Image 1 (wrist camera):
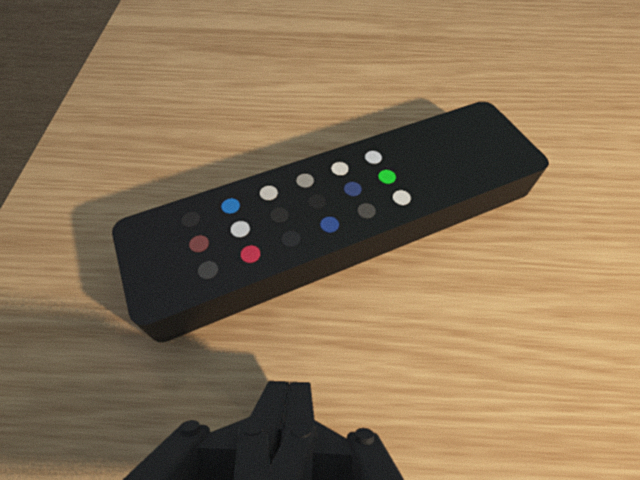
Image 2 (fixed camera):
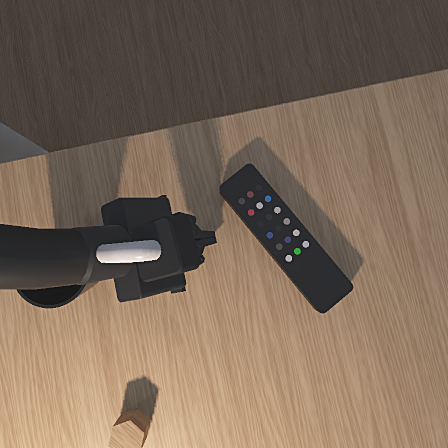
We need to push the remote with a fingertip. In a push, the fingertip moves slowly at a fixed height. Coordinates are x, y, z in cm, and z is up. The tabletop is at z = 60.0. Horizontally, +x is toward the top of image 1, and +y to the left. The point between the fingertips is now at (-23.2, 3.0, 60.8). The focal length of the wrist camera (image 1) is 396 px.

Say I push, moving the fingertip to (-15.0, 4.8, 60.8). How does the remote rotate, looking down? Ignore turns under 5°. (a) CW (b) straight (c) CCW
a

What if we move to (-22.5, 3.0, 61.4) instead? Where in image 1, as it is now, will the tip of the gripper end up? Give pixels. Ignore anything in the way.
(288, 387)

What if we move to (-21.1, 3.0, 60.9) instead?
(290, 346)

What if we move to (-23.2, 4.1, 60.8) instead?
(253, 413)

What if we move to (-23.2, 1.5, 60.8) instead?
(335, 414)
